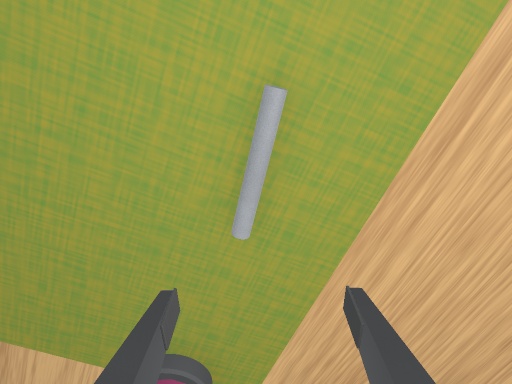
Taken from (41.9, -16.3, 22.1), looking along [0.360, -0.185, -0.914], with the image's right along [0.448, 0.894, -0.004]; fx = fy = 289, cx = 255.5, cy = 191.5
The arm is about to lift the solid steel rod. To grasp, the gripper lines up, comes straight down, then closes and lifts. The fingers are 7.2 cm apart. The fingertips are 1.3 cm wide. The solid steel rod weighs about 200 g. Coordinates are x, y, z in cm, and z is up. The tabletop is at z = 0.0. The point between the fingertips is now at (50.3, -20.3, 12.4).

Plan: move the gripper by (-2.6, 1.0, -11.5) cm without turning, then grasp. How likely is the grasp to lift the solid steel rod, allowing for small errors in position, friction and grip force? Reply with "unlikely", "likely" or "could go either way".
could go either way
